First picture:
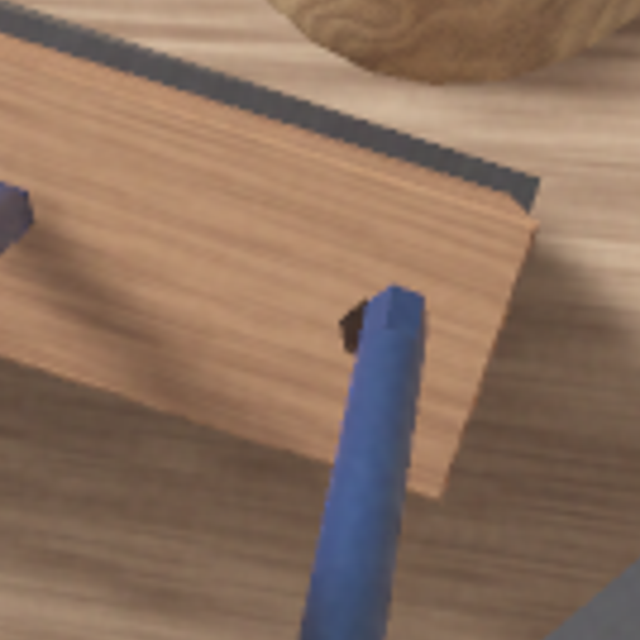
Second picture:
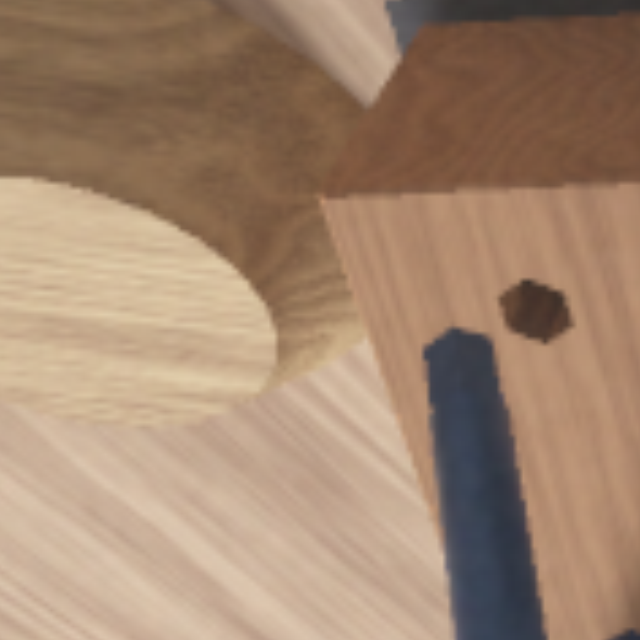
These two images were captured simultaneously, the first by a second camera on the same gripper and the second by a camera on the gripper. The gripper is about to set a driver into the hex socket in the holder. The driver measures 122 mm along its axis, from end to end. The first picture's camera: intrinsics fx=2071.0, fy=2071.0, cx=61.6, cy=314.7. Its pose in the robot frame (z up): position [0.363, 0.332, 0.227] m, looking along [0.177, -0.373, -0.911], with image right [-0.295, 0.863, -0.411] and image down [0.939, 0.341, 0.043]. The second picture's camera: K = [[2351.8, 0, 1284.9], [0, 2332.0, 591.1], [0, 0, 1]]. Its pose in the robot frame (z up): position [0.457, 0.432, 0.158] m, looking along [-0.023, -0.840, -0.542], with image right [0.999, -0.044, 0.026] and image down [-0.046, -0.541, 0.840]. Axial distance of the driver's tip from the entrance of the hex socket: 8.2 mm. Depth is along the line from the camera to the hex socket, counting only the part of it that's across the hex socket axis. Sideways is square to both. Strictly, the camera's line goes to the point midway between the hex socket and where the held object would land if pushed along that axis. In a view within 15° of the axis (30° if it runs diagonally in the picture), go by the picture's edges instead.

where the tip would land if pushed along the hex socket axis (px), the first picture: (394, 298)
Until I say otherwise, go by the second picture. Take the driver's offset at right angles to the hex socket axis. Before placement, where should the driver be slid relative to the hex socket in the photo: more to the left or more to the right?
It should be slid more to the right.
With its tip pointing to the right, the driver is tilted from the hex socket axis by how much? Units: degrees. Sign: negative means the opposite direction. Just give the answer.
-16
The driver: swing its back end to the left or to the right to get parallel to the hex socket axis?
left
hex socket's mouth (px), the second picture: (535, 311)
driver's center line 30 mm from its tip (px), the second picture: (491, 571)
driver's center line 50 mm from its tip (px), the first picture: (346, 611)
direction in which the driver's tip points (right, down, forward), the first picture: [0.22, -0.44, 0.87]
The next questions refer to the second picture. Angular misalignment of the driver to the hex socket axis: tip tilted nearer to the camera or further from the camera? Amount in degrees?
further, 10°
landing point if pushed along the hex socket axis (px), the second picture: (487, 301)
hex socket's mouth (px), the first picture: (370, 331)
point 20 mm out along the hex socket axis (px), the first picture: (377, 366)
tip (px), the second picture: (460, 355)
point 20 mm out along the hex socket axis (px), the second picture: (473, 449)
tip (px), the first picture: (398, 310)
